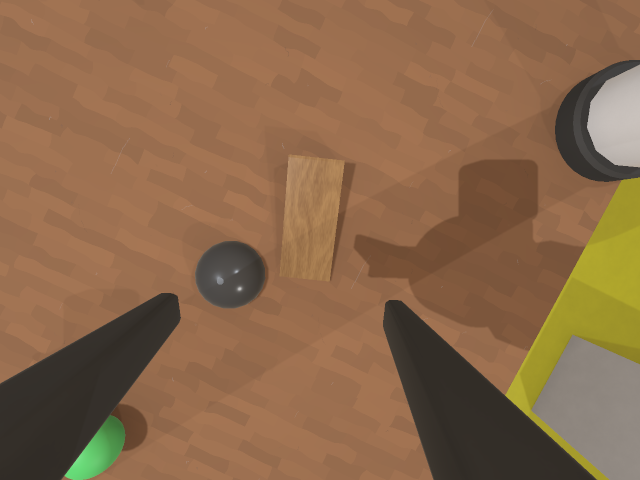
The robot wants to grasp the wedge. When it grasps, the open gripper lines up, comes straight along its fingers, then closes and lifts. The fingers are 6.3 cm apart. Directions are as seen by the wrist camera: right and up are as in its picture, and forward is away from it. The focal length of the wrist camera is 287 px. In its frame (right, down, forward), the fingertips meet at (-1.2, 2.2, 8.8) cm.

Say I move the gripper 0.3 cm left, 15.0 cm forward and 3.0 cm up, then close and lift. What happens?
It's held firmly, and lifts cleanly.

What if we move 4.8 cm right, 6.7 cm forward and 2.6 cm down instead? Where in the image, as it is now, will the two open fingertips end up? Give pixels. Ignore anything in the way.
(328, 326) and (444, 329)

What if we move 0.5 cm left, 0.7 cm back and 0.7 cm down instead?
(149, 336) and (371, 343)

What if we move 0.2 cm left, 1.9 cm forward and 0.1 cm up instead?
(199, 293) and (366, 298)

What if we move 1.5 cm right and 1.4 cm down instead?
(228, 354) and (432, 360)
